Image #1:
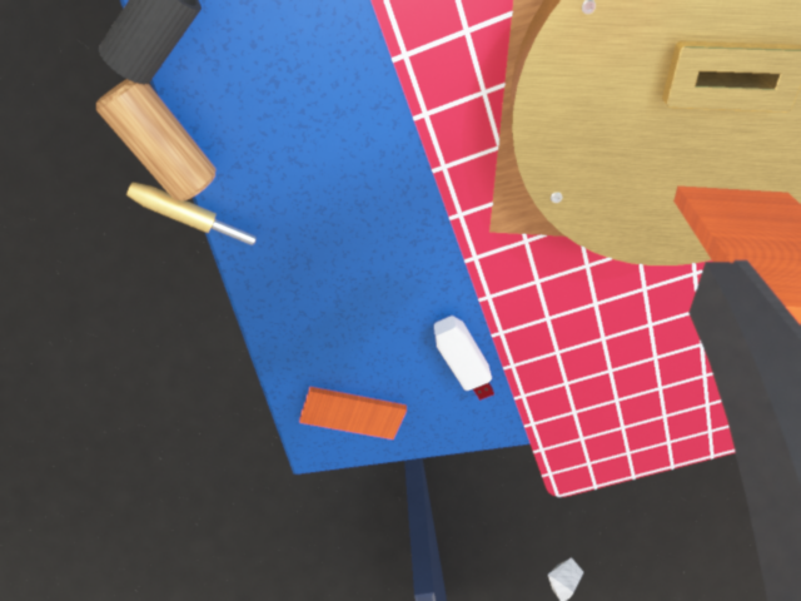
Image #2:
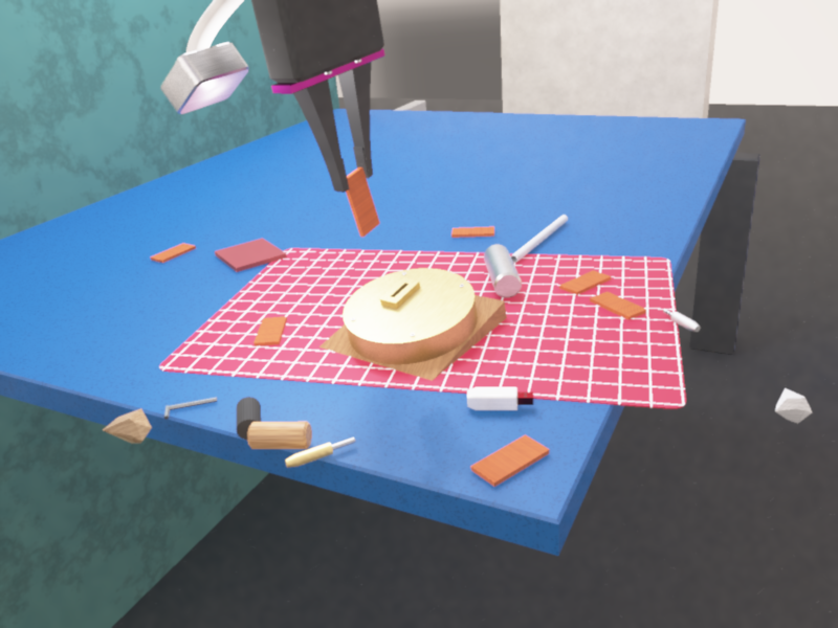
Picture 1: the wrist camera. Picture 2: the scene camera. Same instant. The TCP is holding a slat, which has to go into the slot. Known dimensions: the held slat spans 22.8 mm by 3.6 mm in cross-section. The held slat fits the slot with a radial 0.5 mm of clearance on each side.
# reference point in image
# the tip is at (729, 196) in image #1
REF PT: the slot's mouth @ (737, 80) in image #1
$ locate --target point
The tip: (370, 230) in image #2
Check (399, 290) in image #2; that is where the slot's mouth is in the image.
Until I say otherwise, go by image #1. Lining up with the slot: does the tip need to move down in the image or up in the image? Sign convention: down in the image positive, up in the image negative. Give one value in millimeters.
-3.3
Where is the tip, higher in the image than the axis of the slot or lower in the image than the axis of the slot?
lower
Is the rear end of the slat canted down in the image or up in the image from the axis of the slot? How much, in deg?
up, 5°
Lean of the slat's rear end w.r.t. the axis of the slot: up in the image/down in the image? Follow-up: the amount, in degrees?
up, 5°
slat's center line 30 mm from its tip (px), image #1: (783, 259)
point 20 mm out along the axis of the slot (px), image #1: (761, 102)
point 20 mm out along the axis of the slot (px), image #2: (395, 270)
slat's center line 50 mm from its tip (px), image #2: (352, 173)
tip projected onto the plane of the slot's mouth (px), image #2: (387, 305)
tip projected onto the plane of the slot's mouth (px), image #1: (653, 88)
